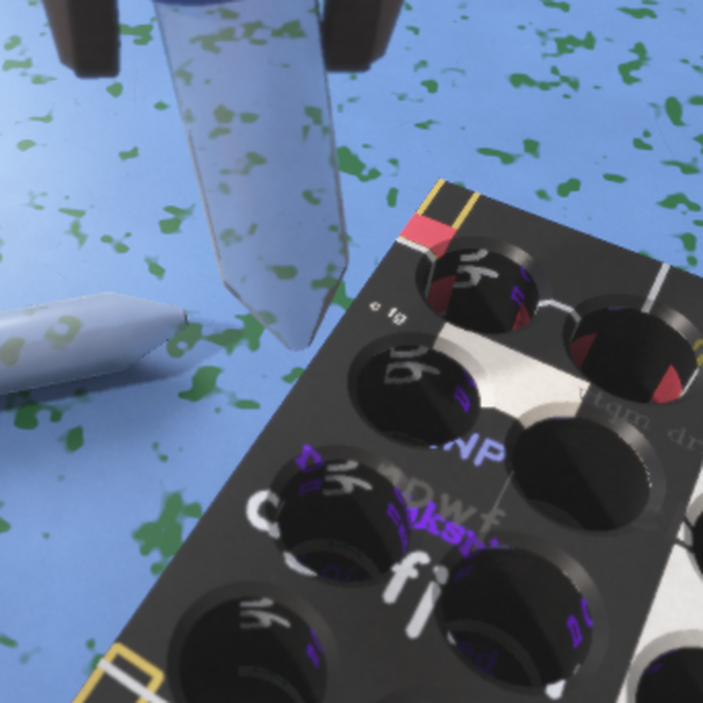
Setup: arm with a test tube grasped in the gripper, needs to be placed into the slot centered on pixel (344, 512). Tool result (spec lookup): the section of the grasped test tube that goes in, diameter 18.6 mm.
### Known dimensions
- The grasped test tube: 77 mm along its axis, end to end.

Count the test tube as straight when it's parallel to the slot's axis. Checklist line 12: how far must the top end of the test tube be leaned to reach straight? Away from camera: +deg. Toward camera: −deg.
-3°
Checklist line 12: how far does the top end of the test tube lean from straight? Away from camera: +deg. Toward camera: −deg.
3°
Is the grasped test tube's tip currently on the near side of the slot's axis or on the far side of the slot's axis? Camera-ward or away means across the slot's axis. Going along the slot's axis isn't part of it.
Far side
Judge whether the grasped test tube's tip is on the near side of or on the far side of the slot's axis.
Far side
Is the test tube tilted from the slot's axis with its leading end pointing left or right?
Right
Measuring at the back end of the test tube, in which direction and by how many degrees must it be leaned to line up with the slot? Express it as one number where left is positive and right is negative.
-11°
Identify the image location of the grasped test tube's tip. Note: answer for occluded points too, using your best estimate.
[297, 339]
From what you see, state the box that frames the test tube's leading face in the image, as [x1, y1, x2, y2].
[282, 328, 312, 351]
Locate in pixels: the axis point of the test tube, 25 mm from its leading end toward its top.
[275, 216]
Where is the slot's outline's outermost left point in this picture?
[277, 500]
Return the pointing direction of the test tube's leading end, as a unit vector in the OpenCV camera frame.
[0.22, 0.72, 0.66]
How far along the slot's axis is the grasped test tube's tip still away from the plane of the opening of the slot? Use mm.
14.9 mm
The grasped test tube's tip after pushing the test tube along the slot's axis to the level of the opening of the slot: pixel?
[292, 395]
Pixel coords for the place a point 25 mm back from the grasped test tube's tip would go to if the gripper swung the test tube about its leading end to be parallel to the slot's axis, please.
[308, 226]
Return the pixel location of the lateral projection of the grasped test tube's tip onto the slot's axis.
[354, 461]
